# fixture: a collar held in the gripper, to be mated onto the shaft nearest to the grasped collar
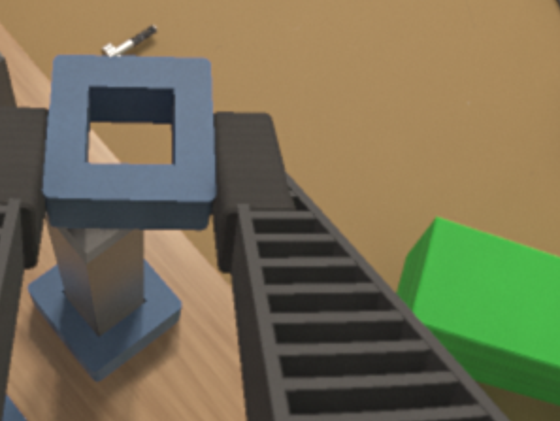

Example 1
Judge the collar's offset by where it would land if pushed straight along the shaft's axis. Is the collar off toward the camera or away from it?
away

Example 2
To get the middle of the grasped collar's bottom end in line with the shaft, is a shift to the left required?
Yes

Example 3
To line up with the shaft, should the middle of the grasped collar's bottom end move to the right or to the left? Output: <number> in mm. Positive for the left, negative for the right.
7

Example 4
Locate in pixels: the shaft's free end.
x=93, y=213

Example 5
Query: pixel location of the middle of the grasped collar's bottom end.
x=129, y=159

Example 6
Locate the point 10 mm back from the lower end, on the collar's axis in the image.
x=130, y=128

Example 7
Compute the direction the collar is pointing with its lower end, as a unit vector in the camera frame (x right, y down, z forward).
[-0.03, 0.55, 0.84]

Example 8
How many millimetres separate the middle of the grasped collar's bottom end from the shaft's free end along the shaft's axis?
10 mm

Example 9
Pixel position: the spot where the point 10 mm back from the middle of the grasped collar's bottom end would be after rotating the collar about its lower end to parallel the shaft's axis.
x=129, y=130

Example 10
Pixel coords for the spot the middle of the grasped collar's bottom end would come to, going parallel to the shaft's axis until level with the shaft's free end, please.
x=130, y=184

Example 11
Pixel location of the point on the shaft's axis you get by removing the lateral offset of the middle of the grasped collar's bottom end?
x=89, y=190
